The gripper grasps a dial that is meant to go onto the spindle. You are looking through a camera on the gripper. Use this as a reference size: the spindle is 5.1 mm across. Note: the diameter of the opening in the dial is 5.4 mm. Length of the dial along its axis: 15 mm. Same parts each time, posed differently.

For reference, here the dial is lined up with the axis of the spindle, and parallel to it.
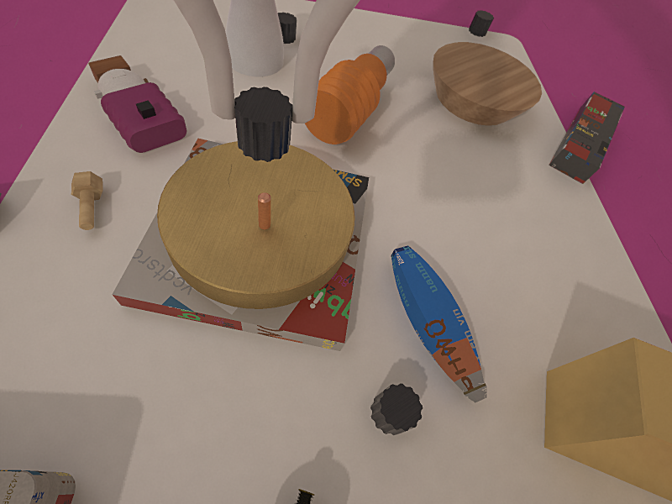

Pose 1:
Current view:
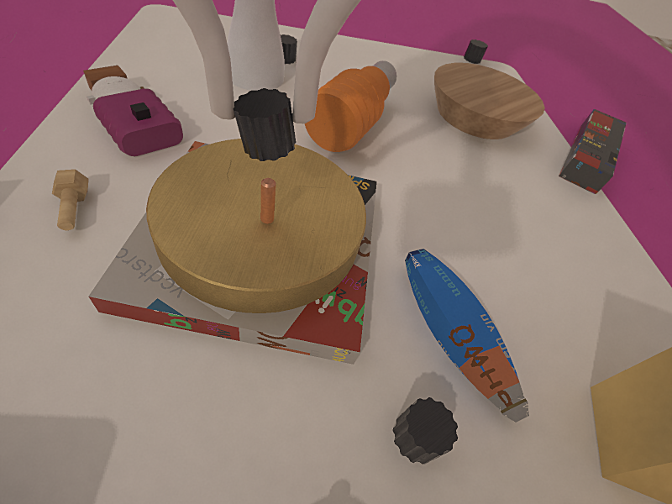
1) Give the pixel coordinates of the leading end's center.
(270, 145)

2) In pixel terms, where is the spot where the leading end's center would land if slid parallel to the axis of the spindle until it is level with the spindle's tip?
(269, 175)

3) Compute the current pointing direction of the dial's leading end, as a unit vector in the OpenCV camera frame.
[0.04, 0.63, 0.78]

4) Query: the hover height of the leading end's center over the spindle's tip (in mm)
12.5

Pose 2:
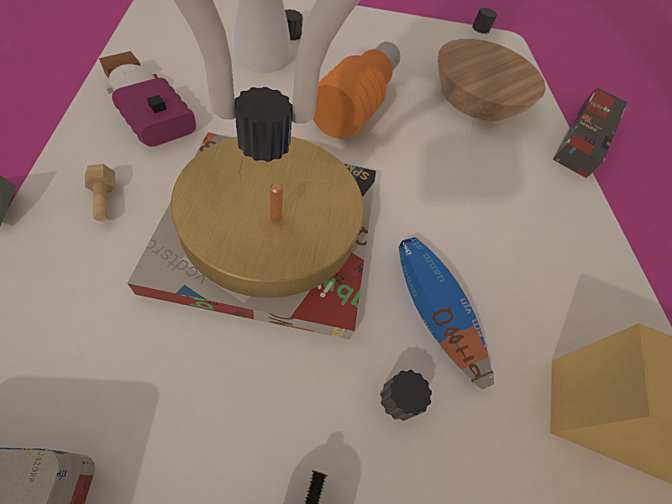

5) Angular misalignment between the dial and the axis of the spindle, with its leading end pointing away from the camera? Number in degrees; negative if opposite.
0

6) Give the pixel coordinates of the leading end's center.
(264, 143)

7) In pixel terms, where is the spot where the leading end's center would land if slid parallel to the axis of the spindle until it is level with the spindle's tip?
(264, 195)

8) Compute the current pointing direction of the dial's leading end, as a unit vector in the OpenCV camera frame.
[-0.15, 0.53, 0.84]

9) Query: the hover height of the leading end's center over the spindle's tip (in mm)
26.4

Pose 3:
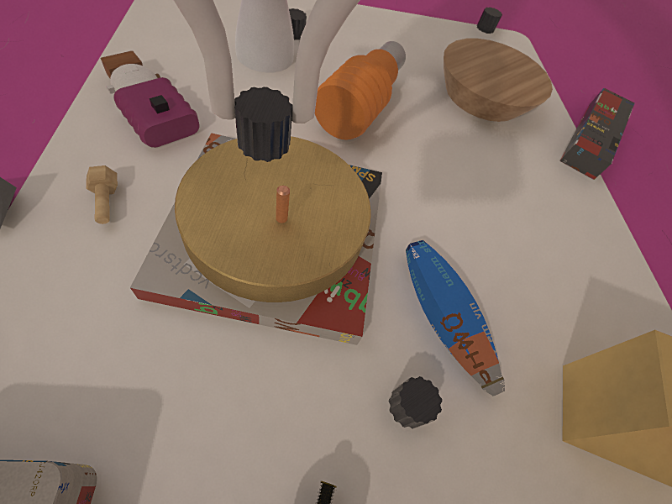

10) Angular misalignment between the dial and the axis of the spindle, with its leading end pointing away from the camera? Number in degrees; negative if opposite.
0

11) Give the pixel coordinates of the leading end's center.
(264, 143)

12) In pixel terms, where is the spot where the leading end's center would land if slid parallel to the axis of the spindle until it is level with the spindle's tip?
(264, 191)

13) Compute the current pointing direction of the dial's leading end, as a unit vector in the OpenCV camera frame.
[-0.15, 0.53, 0.84]

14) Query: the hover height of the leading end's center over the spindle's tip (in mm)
24.0

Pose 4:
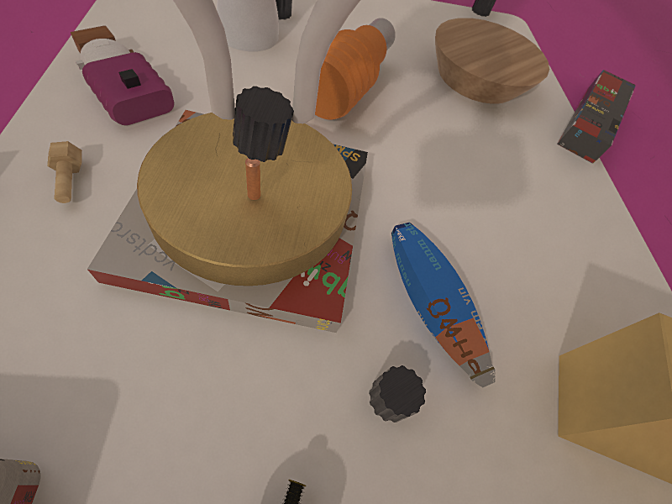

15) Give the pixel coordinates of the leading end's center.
(258, 142)

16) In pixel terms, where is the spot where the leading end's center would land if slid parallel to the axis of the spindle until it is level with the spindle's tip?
(259, 166)

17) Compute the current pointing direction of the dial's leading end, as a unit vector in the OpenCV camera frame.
[-0.30, 0.52, 0.80]

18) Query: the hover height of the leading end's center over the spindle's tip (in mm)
11.0

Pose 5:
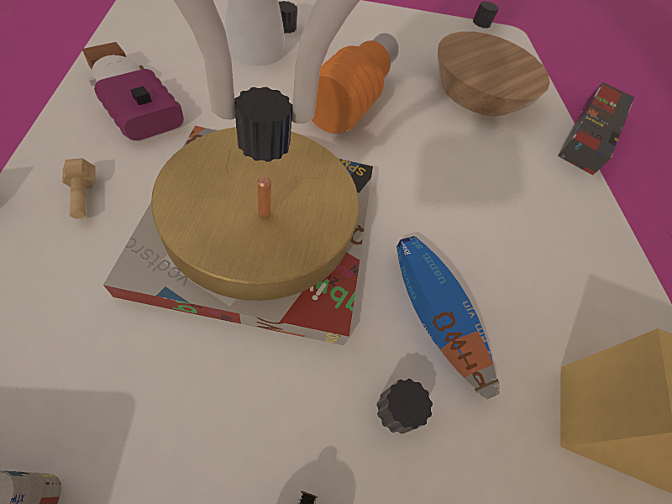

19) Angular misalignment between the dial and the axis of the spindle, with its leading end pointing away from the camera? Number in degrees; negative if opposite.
0

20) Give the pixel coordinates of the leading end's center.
(264, 143)

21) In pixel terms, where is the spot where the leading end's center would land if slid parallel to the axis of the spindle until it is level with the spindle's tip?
(264, 180)

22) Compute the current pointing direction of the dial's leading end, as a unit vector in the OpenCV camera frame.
[-0.15, 0.53, 0.83]

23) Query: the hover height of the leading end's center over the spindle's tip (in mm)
17.4

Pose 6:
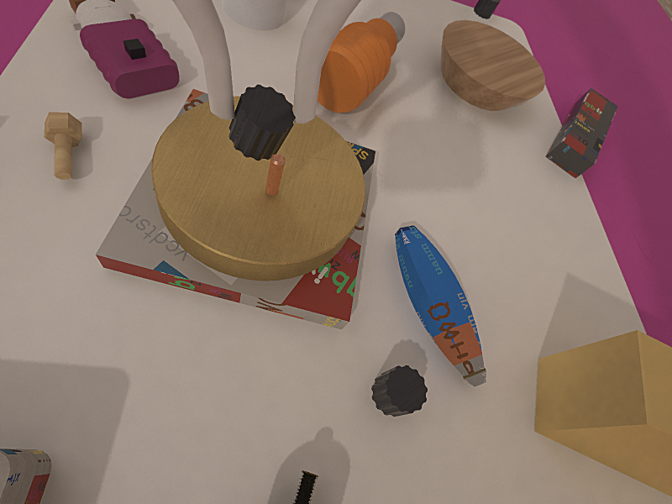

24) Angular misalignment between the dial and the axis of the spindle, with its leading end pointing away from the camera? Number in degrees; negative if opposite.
+6

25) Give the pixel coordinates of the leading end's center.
(254, 138)

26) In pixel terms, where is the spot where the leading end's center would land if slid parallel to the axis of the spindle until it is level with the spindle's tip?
(252, 154)

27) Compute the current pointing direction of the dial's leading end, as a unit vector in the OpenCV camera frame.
[-0.46, 0.34, 0.82]

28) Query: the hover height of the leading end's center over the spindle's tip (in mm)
8.1

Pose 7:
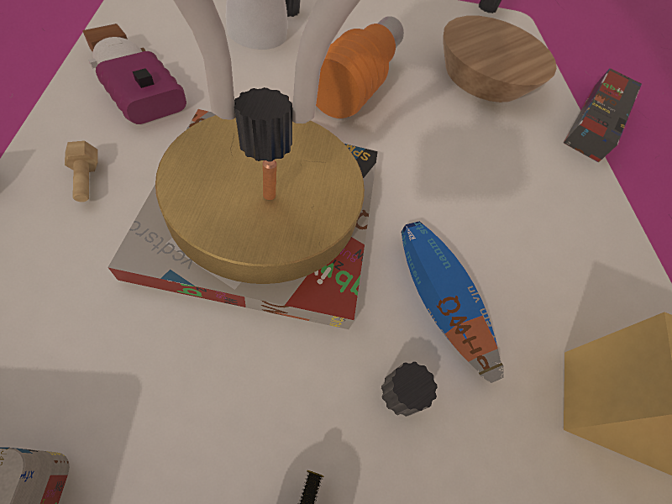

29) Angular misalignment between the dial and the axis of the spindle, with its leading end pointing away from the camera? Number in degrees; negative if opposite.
-5

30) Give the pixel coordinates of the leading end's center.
(266, 144)

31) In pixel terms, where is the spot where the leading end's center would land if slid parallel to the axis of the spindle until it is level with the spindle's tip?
(266, 171)

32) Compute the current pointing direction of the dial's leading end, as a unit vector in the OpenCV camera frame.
[-0.09, 0.59, 0.81]

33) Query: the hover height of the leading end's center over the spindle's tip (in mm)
12.8
